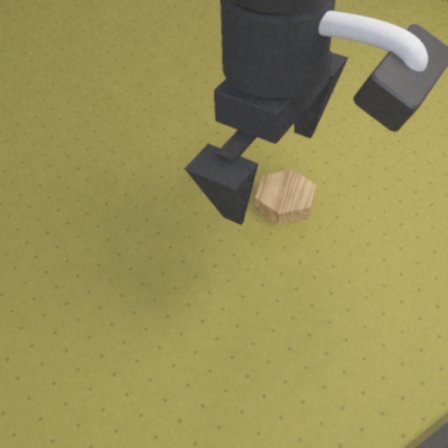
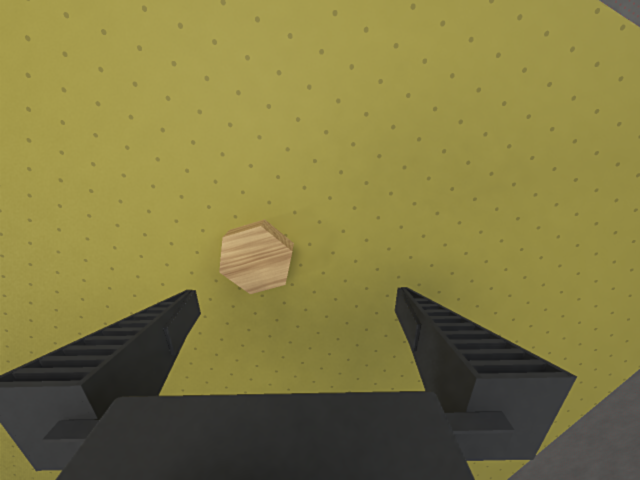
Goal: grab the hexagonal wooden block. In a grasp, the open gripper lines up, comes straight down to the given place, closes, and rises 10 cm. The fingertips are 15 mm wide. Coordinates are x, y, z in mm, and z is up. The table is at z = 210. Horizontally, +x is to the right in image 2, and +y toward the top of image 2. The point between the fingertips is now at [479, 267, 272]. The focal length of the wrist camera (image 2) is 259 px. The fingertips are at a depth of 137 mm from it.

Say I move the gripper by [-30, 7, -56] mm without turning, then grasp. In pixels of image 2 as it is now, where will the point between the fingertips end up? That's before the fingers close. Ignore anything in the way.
[260, 245]

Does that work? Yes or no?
Yes
